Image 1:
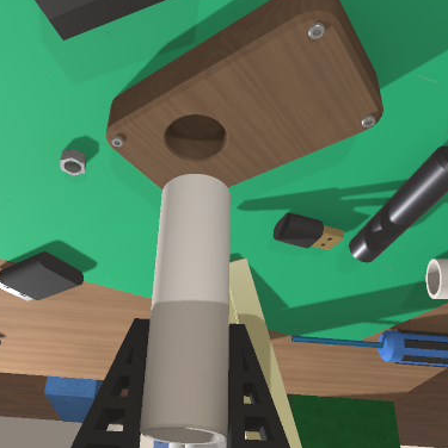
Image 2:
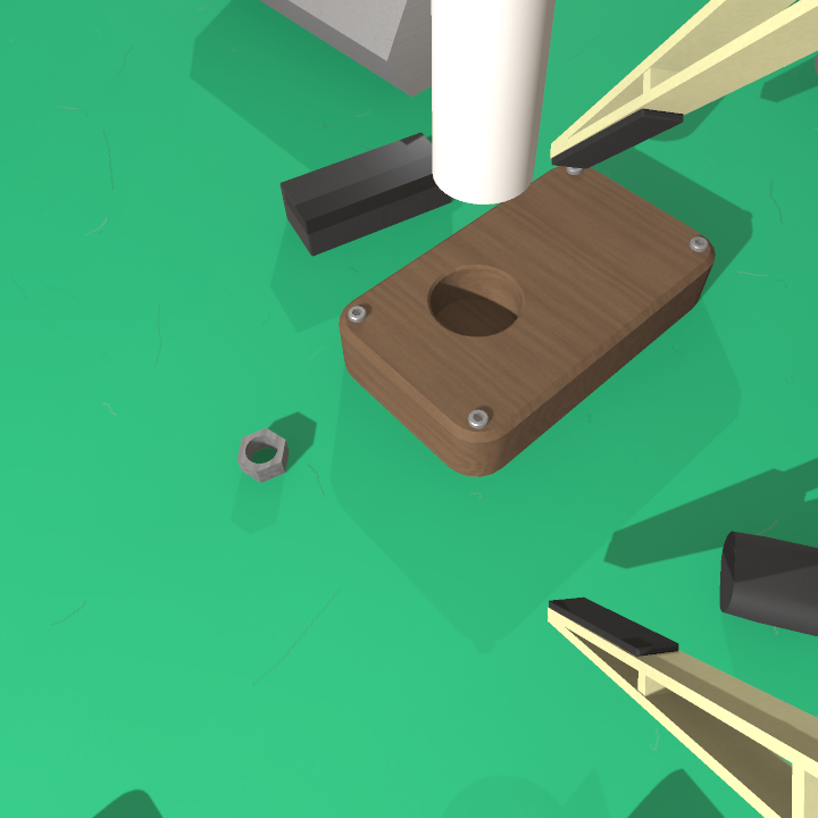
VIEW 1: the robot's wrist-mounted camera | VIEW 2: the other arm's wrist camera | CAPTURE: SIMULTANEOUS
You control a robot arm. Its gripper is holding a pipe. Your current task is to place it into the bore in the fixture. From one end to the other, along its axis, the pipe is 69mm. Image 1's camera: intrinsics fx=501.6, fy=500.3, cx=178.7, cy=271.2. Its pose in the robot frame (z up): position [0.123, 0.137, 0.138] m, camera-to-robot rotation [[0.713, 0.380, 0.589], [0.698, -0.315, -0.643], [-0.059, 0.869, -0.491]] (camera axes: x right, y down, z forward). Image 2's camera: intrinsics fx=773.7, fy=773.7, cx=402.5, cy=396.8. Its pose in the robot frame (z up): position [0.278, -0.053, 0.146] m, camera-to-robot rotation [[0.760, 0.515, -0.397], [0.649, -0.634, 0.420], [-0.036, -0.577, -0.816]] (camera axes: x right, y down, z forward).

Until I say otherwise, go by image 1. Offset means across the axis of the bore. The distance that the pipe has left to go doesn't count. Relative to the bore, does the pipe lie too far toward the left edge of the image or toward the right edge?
It lies too far toward the right edge.

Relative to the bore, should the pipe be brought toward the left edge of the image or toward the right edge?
It should be brought toward the left edge.

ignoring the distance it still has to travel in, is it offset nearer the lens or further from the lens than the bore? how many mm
nearer the lens, 7.2 mm

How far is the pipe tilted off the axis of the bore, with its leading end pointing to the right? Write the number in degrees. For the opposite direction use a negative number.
0
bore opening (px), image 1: [196, 139]
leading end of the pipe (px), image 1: [196, 196]
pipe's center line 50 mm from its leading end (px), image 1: [187, 356]
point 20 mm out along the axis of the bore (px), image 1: [193, 185]
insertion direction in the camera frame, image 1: [0.06, -0.87, 0.49]
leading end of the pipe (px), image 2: [482, 170]
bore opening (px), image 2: [476, 299]
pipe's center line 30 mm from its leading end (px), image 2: [491, 25]
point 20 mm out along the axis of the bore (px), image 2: [480, 233]
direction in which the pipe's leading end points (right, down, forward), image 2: [0.04, 0.58, 0.82]
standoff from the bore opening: 3.00 cm
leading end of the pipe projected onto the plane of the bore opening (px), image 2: [476, 276]
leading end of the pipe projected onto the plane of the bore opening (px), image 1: [200, 123]
